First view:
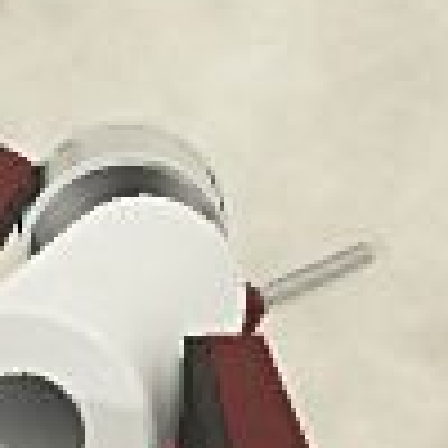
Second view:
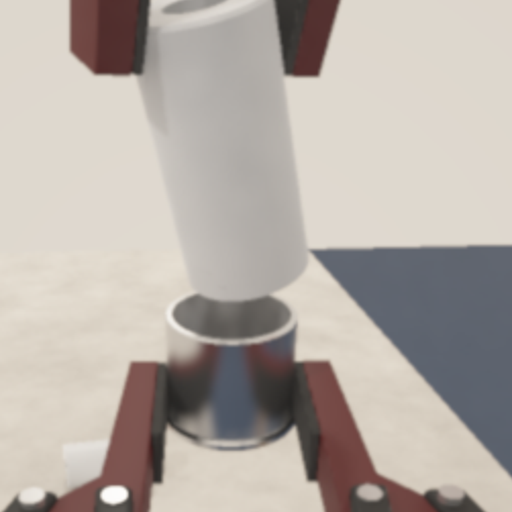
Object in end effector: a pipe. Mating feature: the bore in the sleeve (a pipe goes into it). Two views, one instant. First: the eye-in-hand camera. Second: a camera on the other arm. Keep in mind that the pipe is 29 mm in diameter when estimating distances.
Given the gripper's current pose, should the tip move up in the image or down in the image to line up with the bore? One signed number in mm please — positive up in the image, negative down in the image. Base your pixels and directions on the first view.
2

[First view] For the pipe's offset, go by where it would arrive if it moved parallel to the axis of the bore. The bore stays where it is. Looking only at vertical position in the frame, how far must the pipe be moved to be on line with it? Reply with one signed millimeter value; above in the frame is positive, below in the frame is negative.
+2 mm

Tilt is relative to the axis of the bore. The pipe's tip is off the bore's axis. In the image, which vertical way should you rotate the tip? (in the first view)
Down

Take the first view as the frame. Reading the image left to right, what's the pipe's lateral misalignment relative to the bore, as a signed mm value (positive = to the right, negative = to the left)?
+3 mm

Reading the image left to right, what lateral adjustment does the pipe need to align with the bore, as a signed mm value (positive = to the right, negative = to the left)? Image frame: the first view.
-3 mm

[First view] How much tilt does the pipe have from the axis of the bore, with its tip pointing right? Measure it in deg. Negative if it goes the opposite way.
14.3

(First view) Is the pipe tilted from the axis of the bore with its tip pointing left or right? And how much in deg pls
right, 14.3 deg
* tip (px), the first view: (146, 294)
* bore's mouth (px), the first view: (124, 260)
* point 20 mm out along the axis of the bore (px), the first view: (125, 292)
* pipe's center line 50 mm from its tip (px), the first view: (47, 407)
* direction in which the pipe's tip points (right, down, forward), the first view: [0.31, -0.30, 0.90]
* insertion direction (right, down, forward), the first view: [0.07, -0.28, 0.96]
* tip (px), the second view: (247, 266)
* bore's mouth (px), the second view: (231, 312)
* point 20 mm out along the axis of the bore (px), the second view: (232, 233)
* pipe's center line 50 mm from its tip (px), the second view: (204, 47)
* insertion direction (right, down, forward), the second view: [0.00, 0.87, 0.48]
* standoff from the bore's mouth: 12 mm
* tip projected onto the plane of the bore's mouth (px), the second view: (246, 313)
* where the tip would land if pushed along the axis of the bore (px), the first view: (144, 274)

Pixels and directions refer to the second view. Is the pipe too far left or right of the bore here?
right

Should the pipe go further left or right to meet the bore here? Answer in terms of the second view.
left
